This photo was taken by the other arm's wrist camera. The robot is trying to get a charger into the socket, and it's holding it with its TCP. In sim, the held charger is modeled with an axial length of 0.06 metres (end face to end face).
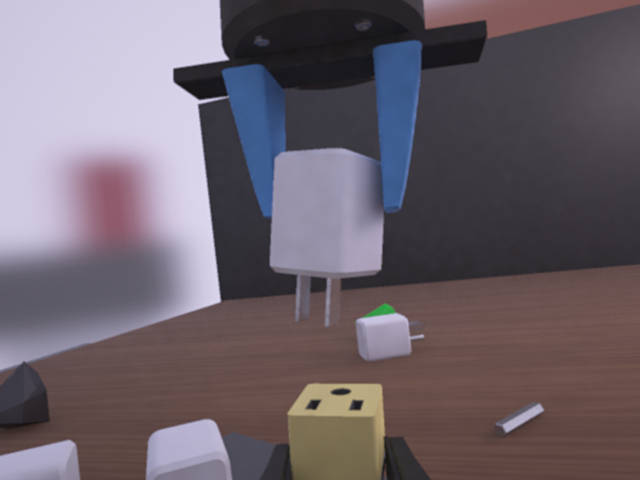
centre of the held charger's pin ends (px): (324, 321)
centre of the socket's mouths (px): (337, 398)
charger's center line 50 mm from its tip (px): (330, 184)
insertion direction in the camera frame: [0.06, 1.00, 0.00]
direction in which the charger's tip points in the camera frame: [-0.05, 1.00, 0.01]

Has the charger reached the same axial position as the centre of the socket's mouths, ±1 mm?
no
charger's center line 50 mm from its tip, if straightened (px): (315, 184)
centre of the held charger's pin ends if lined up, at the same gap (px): (333, 338)
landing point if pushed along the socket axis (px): (327, 371)

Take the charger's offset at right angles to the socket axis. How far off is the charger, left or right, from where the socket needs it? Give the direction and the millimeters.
2.8 mm left

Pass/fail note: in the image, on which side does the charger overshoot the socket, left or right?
Left

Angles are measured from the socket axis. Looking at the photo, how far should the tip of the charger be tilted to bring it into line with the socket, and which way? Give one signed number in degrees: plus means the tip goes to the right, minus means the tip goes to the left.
6.4°

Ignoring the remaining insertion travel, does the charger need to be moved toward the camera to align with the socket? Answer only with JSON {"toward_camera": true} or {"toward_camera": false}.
{"toward_camera": true}

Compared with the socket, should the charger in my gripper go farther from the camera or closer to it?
It should go closer to the camera.

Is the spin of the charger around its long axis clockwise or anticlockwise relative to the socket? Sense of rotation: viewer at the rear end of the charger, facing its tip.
clockwise
